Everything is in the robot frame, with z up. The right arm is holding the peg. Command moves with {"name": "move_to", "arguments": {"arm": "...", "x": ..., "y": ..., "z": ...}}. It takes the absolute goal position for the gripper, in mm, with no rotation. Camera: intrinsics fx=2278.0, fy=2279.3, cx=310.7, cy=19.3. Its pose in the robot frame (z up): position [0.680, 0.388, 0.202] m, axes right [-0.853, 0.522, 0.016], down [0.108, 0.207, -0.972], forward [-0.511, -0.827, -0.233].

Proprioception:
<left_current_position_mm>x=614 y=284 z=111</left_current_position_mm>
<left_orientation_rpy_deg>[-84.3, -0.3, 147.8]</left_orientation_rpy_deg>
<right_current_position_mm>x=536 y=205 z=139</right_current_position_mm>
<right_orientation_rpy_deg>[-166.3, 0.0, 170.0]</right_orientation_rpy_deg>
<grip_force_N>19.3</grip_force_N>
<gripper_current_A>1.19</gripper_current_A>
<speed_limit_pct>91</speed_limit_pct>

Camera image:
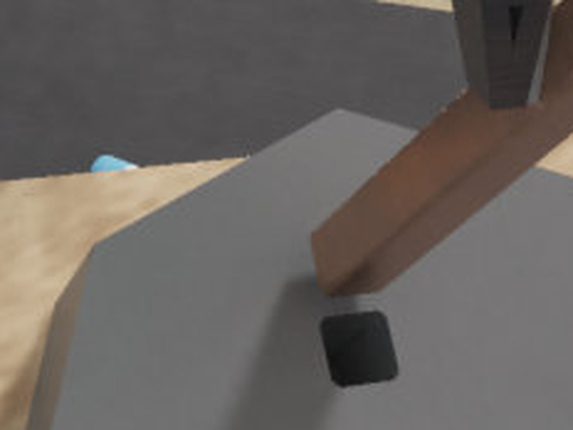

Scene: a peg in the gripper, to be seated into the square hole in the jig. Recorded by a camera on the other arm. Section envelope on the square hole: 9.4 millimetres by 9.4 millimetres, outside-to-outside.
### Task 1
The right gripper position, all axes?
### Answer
x=536 y=205 z=139
